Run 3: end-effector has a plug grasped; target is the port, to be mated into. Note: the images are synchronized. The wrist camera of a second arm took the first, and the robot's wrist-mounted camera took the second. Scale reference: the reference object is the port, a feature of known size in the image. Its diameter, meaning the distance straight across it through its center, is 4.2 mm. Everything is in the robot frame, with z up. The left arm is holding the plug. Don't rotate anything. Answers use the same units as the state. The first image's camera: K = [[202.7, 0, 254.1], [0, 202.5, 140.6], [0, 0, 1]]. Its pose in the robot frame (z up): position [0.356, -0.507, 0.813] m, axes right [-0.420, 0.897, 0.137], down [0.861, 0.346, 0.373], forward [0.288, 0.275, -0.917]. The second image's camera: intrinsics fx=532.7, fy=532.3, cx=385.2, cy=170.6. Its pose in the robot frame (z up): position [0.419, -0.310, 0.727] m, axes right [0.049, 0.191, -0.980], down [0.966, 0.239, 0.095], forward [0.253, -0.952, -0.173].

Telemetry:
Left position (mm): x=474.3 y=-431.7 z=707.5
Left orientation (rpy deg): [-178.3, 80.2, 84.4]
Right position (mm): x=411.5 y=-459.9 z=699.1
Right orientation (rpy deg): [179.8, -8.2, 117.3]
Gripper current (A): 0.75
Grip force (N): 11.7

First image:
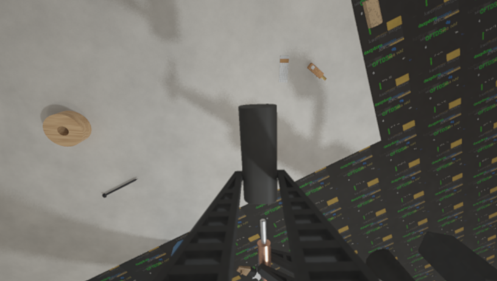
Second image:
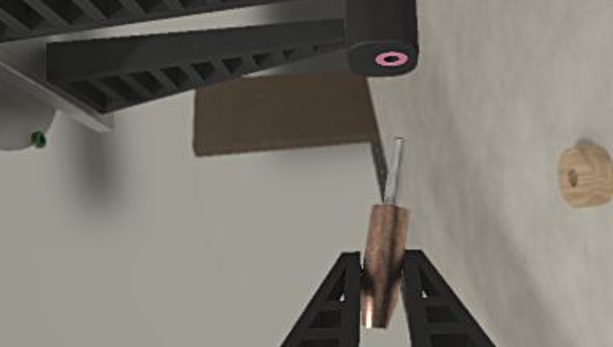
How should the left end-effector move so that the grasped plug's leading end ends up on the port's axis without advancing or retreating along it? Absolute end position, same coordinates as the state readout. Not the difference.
x=474.2 y=-431.9 z=708.9
